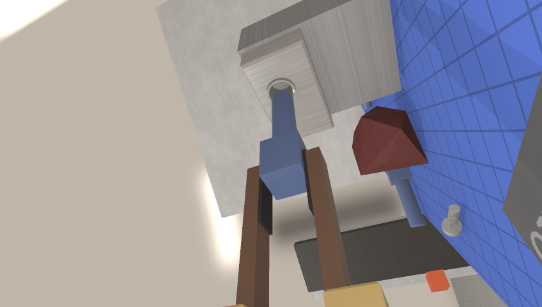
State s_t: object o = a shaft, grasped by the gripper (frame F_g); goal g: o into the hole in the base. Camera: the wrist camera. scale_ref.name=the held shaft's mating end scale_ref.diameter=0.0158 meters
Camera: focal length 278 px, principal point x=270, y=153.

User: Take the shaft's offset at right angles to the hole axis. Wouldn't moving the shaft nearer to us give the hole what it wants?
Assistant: Yes
